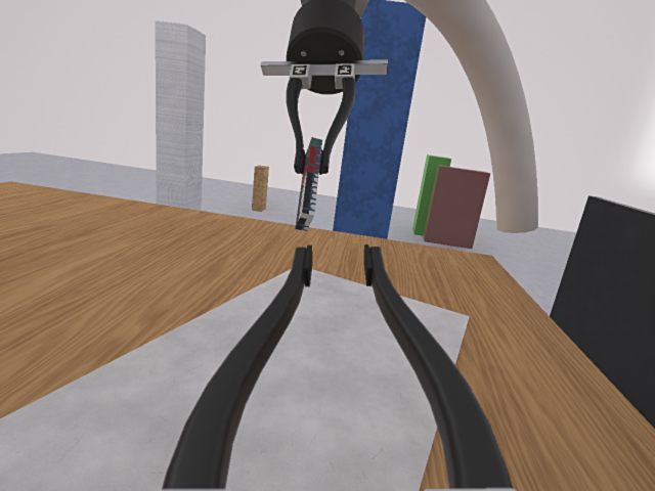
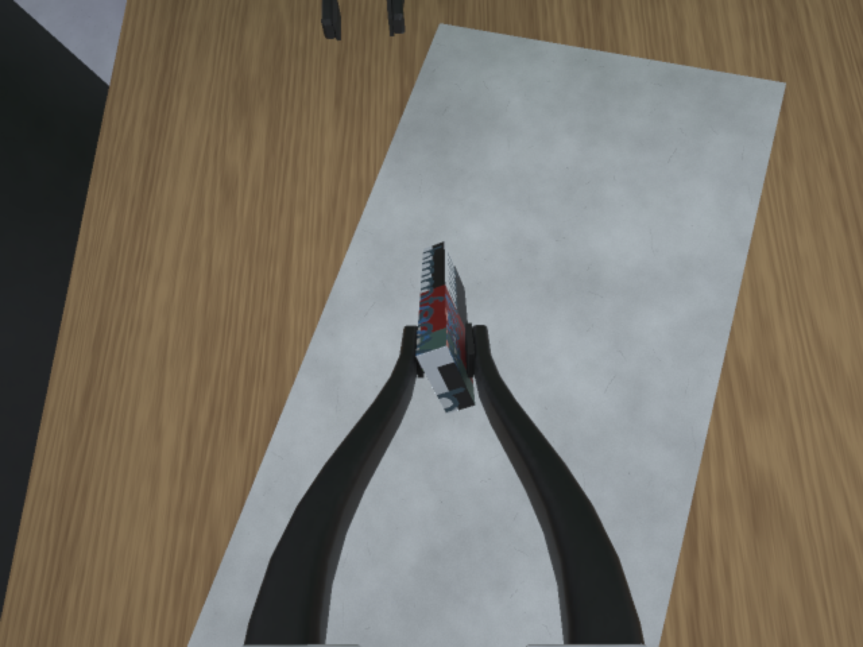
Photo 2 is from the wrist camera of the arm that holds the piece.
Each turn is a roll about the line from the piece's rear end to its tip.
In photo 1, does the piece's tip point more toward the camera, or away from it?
Toward
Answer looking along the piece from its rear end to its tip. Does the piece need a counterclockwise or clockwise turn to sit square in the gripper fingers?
Clockwise
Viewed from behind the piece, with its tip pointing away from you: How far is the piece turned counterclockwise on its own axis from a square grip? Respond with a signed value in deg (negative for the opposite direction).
21
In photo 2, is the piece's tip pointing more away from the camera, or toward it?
Away
